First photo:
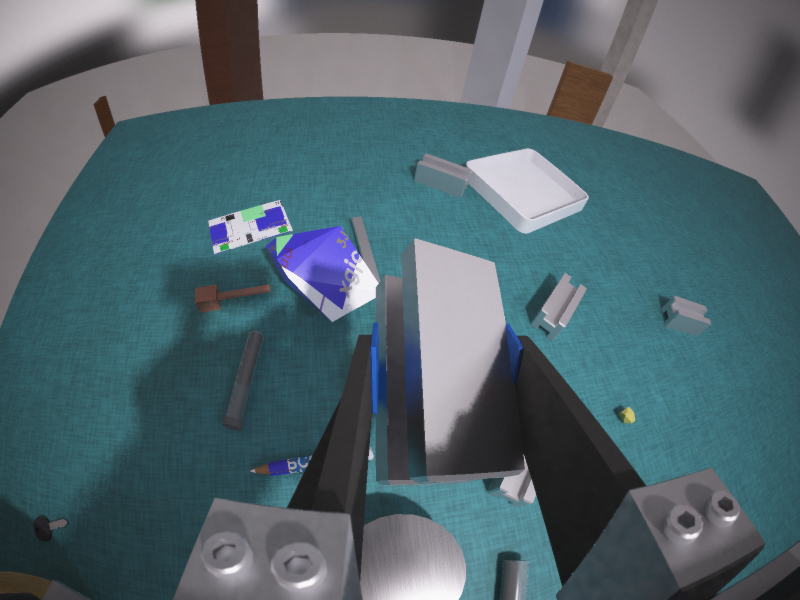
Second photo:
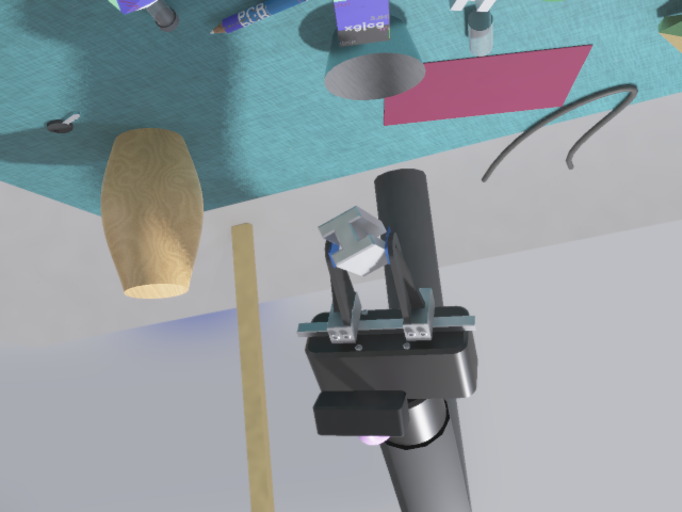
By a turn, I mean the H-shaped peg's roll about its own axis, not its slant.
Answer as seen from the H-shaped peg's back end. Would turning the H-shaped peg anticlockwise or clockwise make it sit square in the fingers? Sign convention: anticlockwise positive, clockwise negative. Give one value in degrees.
+24

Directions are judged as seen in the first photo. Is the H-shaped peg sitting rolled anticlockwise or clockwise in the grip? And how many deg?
clockwise, 24°

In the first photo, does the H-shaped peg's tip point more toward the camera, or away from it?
away

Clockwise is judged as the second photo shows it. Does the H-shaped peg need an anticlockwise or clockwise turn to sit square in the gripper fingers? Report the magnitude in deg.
clockwise, 24°

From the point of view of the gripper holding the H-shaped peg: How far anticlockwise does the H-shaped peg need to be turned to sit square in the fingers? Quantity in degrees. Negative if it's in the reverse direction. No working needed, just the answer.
+24
